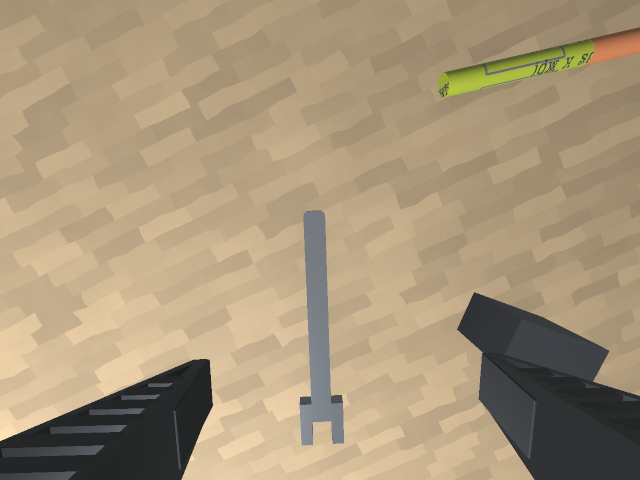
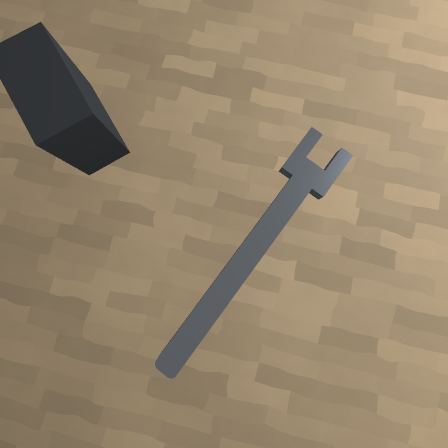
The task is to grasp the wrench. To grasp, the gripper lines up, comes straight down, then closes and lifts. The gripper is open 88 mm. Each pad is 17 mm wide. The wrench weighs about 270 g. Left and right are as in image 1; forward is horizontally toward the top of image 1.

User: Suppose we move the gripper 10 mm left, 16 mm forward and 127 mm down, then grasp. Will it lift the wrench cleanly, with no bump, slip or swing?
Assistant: Yes.

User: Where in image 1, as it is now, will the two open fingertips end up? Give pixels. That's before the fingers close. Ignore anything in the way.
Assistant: (258, 256) and (371, 254)

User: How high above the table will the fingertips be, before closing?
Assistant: 4 mm
